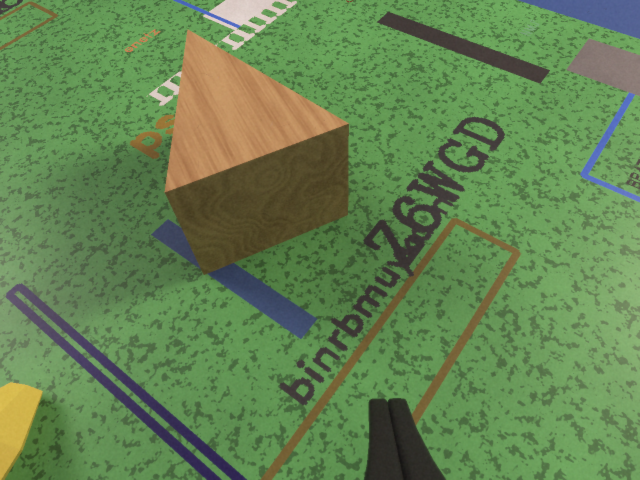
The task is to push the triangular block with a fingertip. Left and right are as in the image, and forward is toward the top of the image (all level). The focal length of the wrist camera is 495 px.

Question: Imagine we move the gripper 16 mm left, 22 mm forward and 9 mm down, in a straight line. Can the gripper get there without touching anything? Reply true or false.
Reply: true

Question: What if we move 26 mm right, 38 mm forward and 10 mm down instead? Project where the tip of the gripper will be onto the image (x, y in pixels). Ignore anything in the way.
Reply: (466, 277)
